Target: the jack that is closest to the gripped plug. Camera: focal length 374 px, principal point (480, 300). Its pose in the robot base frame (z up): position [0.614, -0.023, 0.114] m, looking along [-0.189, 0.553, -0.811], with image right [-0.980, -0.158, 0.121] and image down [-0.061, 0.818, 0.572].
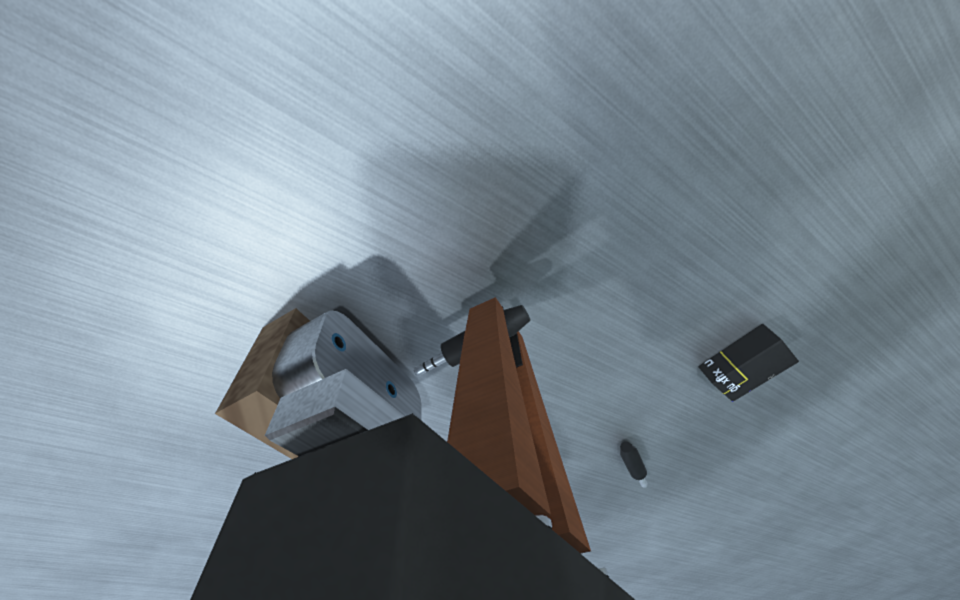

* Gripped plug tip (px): (415, 372)
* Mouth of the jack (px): (391, 389)
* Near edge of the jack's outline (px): (388, 390)
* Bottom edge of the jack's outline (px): (393, 394)
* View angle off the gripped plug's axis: 64 degrees
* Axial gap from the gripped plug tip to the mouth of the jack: 10.5 mm
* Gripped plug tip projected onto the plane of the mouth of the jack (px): (391, 384)
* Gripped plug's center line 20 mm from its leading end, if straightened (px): (463, 348)
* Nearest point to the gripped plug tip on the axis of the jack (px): (415, 377)
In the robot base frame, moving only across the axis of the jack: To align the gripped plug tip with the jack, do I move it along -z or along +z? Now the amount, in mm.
+z, 2.4 mm
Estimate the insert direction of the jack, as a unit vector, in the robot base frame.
[0.79, 0.62, 0.00]
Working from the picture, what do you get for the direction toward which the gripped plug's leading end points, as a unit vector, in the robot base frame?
[0.76, 0.65, 0.00]
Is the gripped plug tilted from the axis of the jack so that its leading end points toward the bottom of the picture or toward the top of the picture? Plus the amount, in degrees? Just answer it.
Down, 2 degrees
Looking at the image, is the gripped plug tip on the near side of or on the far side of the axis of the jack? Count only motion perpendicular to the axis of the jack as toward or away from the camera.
Far side
